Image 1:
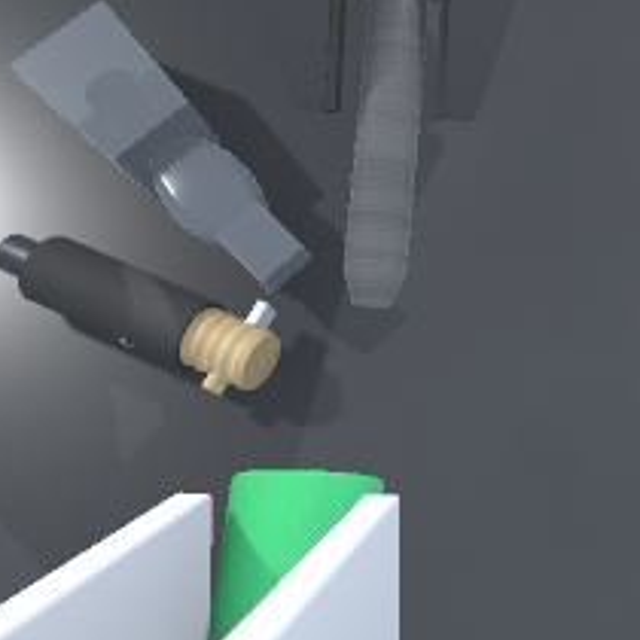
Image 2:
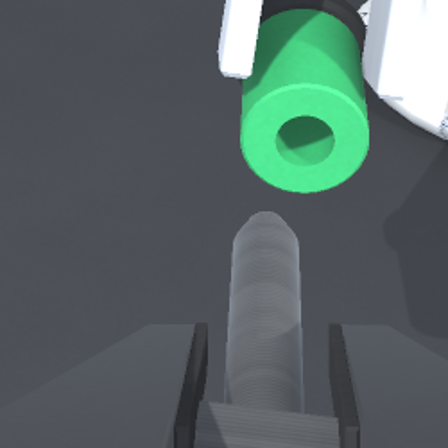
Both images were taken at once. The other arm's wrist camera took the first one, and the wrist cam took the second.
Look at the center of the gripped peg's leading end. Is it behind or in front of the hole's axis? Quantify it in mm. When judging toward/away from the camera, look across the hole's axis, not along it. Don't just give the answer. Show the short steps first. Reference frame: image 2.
Image 2: tip at x=266, y=228, hole at x=305, y=141
Image 1: tip at x=371, y=305, hole at x=310, y=477
Let g be the gap along the axis, d the offset away from image 2's camera, and s the offset to the right in image 2
s ≈ -4.6 mm
In image 2 it looks 9.4 mm out along the axis: 0.54 g + 0.84 d + 0.02 s = 9.4
In image 1 it looks 19.5 mm out along the axis: 1.0 g - 0.09 d - 0.01 s = 19.5
Solving: g = 19.4 mm, d = -1.1 mm
=> in front, 1.1 mm

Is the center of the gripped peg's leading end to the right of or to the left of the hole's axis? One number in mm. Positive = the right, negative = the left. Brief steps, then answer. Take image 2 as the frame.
Tip at x=266, y=228, hole at x=305, y=141
Gap along the axis ≈ 19.4 mm
Pushed straight in, it lands at x=267, y=134
Its miss has a component of 37.8 px to the left
Scale that way ≈ 8.13 px/mm
Offset = 37.8 / 8.13 = 4.6 mm
=> -4.6

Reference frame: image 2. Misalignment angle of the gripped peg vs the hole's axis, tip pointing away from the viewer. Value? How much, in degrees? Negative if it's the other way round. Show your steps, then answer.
If it were straight, the gripped peg would be seen about 36° from end-on
It's seen about 29° from end-on
Its rear end leans 36 - 29 = 7° toward the viewer, so its tip points away from the viewer
=> 7
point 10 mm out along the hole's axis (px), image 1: x=321, y=386
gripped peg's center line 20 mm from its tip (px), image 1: x=387, y=138
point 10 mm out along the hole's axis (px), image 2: x=306, y=187
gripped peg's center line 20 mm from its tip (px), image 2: x=264, y=330
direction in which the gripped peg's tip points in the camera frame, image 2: [-0.01, -0.33, 0.95]
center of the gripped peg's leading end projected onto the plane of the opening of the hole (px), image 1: x=352, y=478
